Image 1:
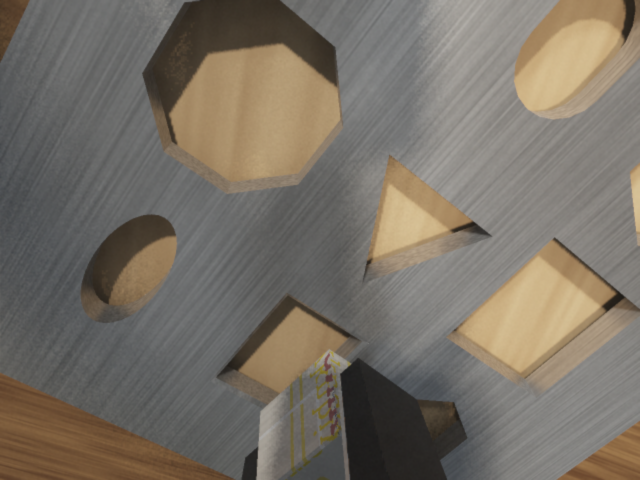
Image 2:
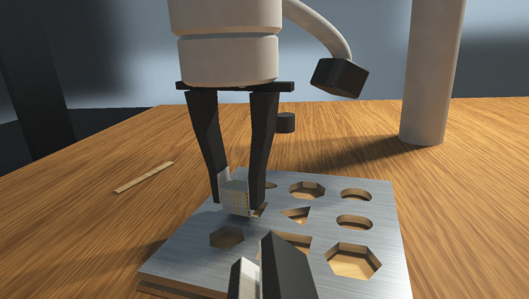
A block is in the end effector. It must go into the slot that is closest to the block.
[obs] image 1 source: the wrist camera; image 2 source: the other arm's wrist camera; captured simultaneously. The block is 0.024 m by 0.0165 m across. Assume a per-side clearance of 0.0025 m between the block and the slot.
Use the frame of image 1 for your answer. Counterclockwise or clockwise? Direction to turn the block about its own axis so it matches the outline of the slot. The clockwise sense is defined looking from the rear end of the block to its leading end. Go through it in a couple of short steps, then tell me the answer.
Across its leading end, its midline runs from (289, 423) to (354, 366)
Matched to the slot, that would run from (291, 424) to (352, 365)
So it's rolled about 4° clockwise
=> Counterclockwise
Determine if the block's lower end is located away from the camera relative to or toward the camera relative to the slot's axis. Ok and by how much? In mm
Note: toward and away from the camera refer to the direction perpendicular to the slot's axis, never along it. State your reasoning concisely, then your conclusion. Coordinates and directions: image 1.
Image 1: leading end at (320, 395), slot at (287, 362)
Image 2: leading end at (241, 209), slot at (247, 207)
Let g be the gap along the axis, d the offset away from image 1's camera, and s the offset to the right in image 1
s ≈ 7.4 mm
In image 1 it looks 7.5 mm out along the axis: 0.65 g + 0.76 d - 0.04 s = 7.5
In image 2 it looks -1.5 mm out along the axis: 0.85 g - 0.13 d - 0.51 s = -1.5
Solving: g = 3.8 mm, d = 7.0 mm
=> Away, 7.0 mm
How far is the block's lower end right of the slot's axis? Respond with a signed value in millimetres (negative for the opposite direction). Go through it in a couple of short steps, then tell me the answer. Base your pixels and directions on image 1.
Leading end at (320, 395), slot at (287, 362)
Gap along the axis ≈ 3.8 mm
Pushed straight in, it lands at (319, 384)
Its miss has a component of 31.5 px right
Scale that way ≈ 4.24 px/mm
Offset = 31.5 / 4.24 = 7.4 mm
=> 7.4
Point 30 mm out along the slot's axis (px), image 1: (285, 476)
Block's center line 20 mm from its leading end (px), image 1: (327, 472)
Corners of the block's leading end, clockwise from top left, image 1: (263, 409), (329, 350), (378, 382), (313, 436)
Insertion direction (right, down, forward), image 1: [-0.04, -0.45, 0.89]
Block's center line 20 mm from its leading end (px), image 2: (238, 188)
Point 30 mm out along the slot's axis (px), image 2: (244, 175)
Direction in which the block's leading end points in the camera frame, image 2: [0.06, 0.92, 0.37]
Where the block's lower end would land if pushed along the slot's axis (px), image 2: (241, 213)
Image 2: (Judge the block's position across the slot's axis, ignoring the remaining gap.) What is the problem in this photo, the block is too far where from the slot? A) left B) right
A
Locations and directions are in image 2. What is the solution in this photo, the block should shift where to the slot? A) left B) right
B
